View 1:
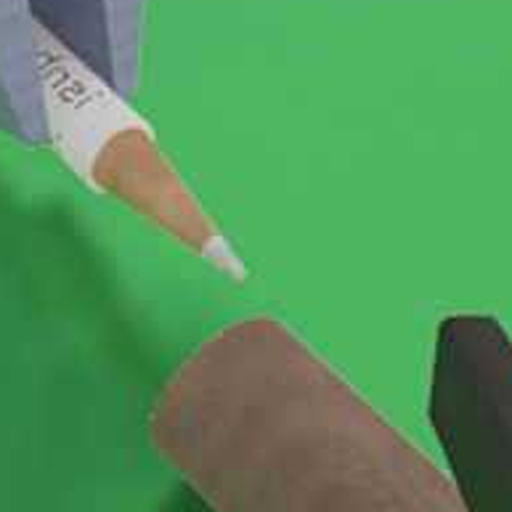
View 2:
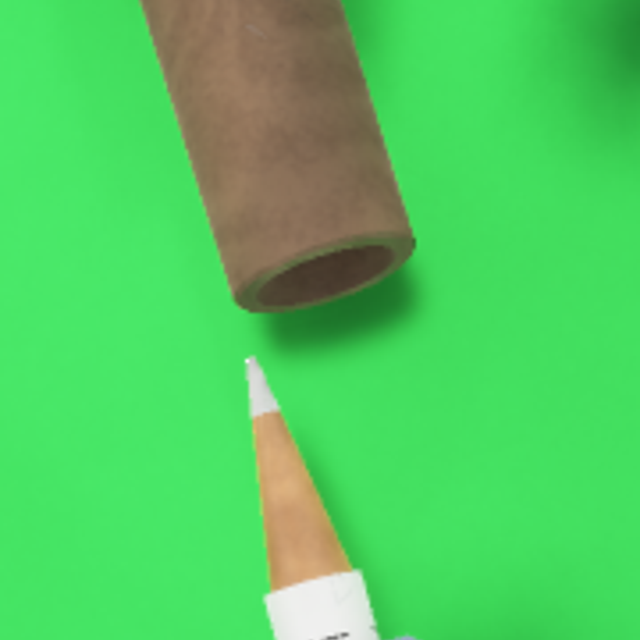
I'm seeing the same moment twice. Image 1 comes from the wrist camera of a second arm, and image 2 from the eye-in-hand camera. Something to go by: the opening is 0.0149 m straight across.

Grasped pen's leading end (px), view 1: (243, 278)
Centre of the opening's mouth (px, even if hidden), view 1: (216, 384)
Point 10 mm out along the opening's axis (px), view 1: (158, 329)
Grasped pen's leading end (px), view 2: (250, 358)
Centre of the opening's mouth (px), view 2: (325, 276)
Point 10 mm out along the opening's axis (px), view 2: (355, 371)
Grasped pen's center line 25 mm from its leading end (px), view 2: (317, 604)
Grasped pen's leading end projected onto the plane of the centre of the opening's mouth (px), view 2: (230, 293)
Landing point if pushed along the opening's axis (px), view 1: (284, 314)

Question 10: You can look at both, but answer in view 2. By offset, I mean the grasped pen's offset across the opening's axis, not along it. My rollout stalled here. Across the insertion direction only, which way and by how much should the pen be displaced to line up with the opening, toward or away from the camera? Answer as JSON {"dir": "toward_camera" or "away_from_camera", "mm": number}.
{"dir": "away_from_camera", "mm": 4.6}

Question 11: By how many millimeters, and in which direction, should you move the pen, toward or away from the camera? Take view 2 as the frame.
4.6 mm away from the camera

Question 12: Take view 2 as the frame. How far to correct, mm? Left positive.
-9.6 mm

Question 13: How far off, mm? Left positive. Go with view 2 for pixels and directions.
9.6 mm
